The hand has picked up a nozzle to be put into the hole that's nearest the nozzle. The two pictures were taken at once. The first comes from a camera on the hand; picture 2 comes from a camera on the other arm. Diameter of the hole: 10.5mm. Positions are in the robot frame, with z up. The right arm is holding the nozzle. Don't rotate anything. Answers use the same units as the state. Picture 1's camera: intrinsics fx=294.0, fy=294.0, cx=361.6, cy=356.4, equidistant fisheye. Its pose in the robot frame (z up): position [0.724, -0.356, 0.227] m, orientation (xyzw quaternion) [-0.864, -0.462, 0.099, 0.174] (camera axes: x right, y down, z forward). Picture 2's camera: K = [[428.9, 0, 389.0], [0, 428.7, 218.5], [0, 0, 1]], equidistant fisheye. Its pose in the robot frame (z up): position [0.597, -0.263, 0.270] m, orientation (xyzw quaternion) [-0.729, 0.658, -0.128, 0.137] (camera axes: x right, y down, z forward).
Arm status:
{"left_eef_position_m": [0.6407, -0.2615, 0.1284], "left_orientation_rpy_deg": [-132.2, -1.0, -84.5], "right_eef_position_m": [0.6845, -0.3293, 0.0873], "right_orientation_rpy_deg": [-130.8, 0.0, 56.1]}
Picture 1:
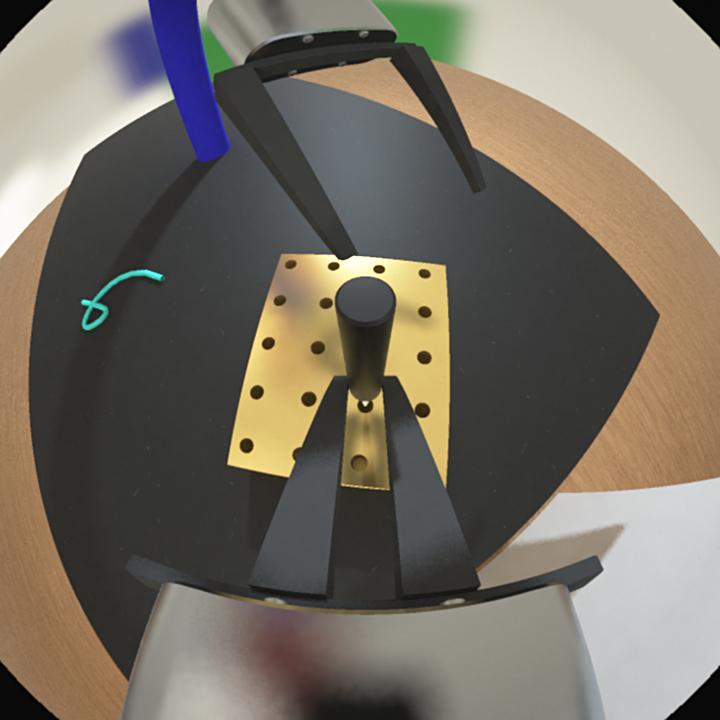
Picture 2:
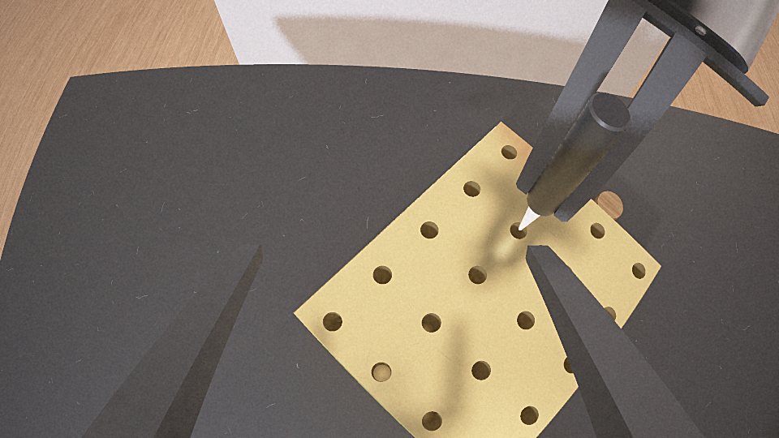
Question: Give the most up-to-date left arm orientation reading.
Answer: [-132.2, -1.0, -84.5]

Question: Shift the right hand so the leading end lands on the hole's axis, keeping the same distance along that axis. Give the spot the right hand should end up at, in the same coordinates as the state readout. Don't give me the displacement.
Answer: [0.6844, -0.3292, 0.0873]
